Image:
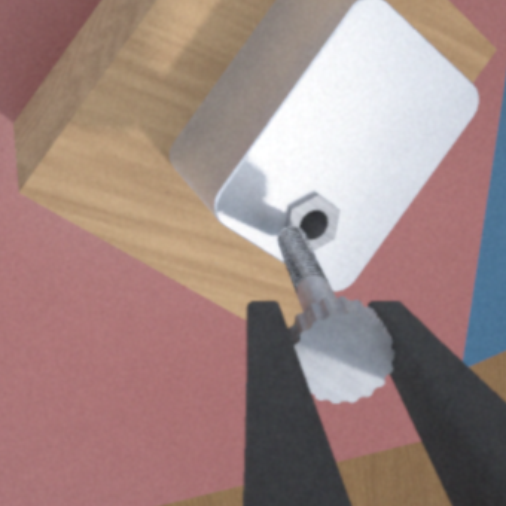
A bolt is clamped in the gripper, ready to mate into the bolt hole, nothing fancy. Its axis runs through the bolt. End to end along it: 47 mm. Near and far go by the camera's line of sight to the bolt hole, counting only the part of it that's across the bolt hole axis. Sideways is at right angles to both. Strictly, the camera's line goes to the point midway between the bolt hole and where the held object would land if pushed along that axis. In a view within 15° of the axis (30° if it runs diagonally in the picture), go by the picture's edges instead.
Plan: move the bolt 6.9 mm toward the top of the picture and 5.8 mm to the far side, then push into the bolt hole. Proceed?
Not yet. Swing the bolt's rear end 11.2° toward the top of the picture and 12.1° to the far side, pivoting on its leading end. Then make that move, and guide it straight in.

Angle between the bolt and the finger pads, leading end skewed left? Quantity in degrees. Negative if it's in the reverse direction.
0.0

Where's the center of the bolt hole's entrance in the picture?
[313, 224]

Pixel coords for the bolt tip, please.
[291, 239]

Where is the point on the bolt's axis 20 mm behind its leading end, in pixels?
[308, 279]

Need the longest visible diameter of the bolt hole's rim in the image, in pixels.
33

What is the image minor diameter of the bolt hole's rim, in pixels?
27

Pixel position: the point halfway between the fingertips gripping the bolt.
[322, 313]

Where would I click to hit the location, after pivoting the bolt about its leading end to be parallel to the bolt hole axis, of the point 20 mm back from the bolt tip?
[332, 278]

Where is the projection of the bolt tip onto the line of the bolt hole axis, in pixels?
[321, 231]

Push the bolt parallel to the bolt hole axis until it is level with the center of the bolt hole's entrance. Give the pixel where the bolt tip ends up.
[284, 232]
